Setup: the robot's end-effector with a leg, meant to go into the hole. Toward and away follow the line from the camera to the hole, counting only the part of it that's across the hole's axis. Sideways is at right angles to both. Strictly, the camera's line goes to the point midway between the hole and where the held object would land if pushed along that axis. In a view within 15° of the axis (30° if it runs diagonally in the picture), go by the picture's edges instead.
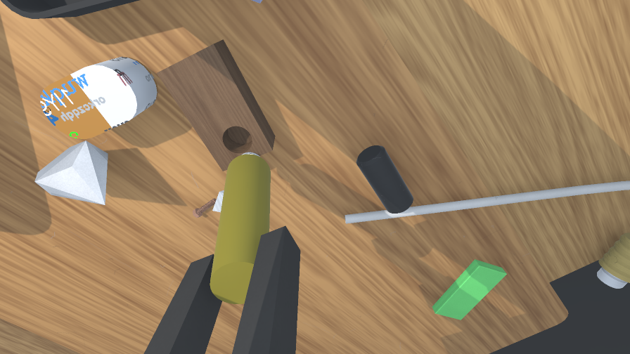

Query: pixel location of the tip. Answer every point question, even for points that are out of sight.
(249, 163)

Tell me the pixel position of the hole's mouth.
(237, 140)

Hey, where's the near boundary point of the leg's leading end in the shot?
(253, 153)

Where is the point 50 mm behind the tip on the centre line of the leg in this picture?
(246, 208)

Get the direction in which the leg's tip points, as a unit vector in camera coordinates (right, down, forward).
[-0.14, -0.43, 0.89]

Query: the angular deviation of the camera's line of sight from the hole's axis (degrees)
26°

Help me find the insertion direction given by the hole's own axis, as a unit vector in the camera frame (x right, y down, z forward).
[-0.03, -0.49, 0.87]

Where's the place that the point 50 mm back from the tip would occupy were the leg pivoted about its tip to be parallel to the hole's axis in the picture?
(234, 214)

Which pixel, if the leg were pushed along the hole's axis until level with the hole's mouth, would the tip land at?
(250, 161)

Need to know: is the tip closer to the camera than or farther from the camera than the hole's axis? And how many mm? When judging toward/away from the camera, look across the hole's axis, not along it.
farther, 10.6 mm

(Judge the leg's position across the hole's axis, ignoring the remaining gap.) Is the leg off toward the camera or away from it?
away

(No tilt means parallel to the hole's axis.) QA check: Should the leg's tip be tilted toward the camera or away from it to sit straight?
The tip should be tilted 6° toward the camera.

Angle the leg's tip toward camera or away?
toward
